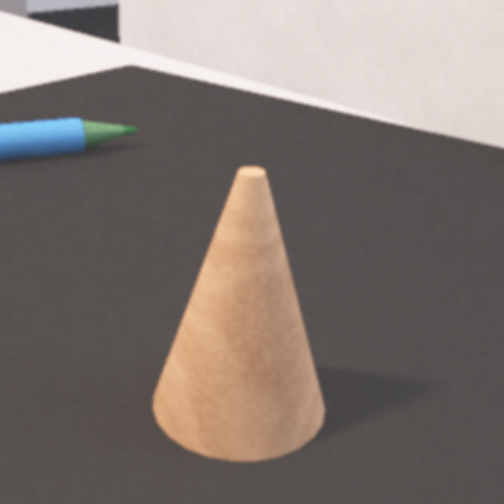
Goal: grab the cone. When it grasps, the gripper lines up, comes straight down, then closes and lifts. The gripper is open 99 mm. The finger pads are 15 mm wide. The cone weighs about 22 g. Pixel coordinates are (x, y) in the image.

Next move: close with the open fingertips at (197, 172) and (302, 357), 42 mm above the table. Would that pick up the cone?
Yes
